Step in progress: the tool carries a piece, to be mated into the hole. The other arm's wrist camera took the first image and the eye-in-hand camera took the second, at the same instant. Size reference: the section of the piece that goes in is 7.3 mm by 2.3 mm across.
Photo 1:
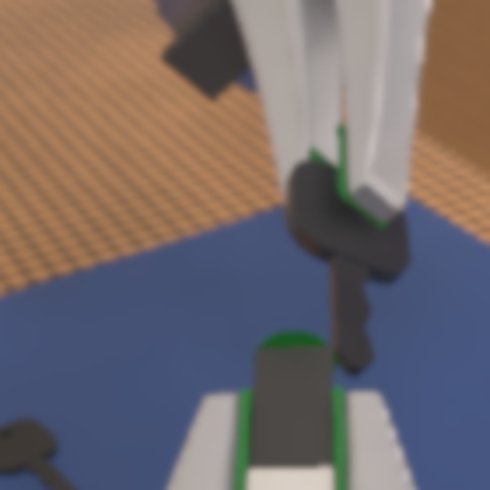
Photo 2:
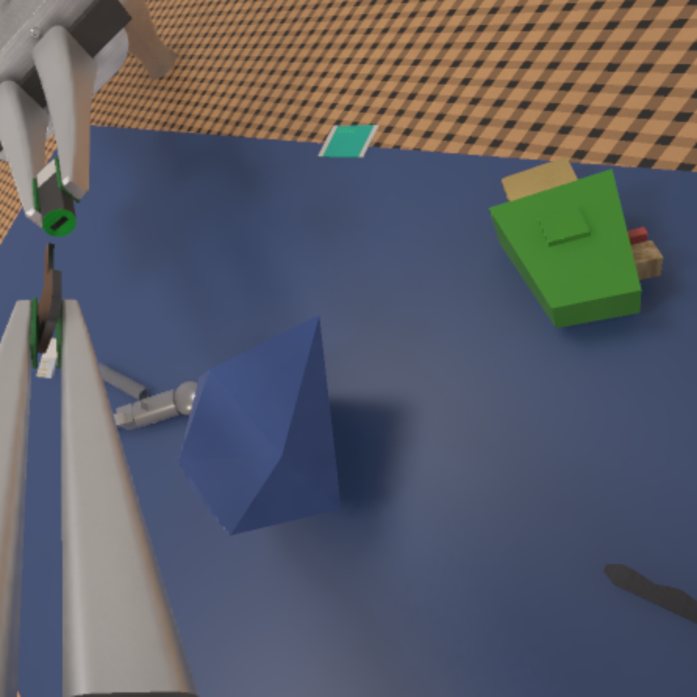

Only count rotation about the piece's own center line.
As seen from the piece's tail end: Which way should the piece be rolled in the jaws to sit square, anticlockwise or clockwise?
Anticlockwise
